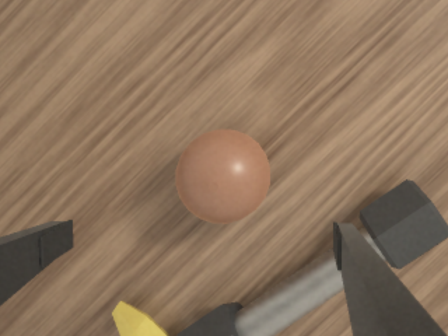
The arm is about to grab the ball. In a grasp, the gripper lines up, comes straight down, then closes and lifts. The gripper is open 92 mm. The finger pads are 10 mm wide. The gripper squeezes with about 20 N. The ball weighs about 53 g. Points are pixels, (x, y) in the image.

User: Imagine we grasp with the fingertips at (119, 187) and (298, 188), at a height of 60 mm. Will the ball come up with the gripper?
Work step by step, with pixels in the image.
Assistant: Way in: clear.
Between the pads: nothing. They close 4 mm short of it.
Answer: No
